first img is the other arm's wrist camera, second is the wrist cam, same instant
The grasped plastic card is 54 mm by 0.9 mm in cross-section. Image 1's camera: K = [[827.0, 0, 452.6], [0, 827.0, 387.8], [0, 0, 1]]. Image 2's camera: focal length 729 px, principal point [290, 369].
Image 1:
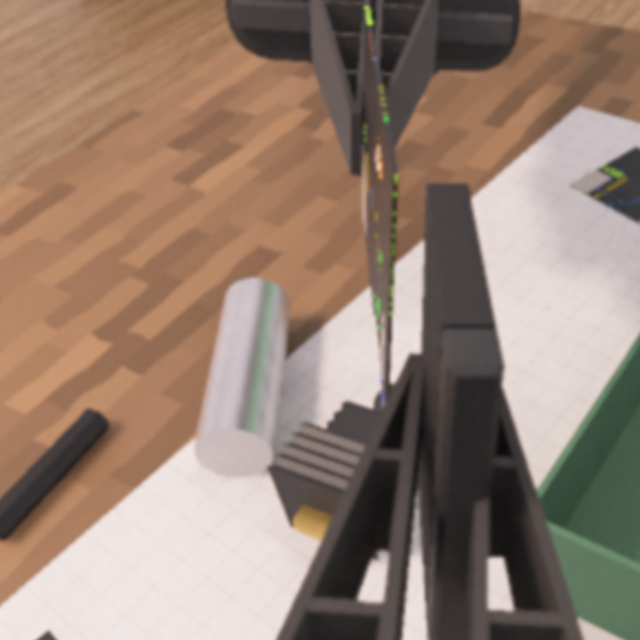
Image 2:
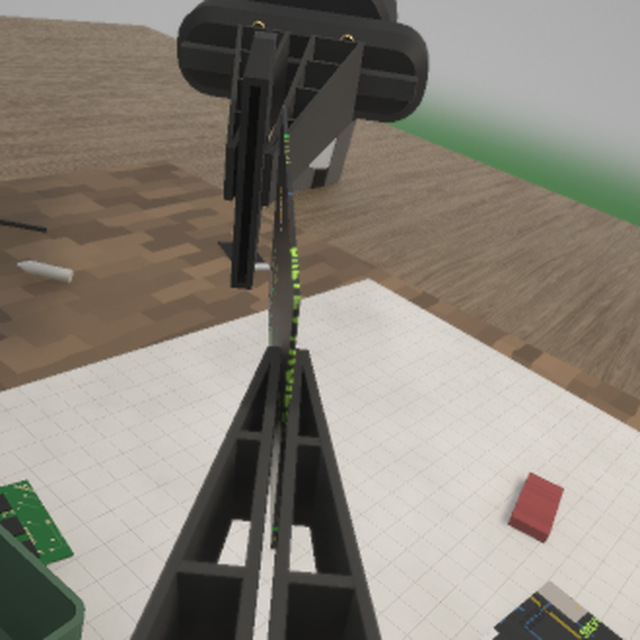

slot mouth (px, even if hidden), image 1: [439, 346]
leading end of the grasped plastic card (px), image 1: [390, 317]
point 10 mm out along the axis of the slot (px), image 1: [435, 312]
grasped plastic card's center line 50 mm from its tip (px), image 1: [373, 182]
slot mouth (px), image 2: [247, 193]
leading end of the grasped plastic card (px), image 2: [276, 211]
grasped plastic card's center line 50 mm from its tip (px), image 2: [279, 319]
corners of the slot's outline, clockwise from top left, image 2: [250, 85], [260, 86], [245, 283], [237, 282]
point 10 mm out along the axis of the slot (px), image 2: [244, 210]
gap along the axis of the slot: 0.85 cm
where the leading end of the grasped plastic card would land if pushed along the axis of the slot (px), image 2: [277, 197]
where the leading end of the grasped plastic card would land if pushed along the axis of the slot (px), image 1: [391, 346]
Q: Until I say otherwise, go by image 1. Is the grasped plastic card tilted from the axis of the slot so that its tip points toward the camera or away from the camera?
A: away
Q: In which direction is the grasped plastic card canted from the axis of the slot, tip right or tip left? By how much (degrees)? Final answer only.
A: right, 3°
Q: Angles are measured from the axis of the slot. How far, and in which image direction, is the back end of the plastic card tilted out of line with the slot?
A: 3° to the left
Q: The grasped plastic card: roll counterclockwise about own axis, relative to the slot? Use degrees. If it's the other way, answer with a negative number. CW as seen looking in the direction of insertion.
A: 1
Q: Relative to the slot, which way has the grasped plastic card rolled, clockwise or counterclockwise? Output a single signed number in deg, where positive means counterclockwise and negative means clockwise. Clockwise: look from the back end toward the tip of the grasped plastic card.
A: 1
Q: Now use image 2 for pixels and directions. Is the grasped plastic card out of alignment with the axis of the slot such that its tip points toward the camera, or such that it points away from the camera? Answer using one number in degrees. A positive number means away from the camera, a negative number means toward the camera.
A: 2
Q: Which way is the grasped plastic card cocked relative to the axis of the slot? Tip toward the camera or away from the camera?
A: away
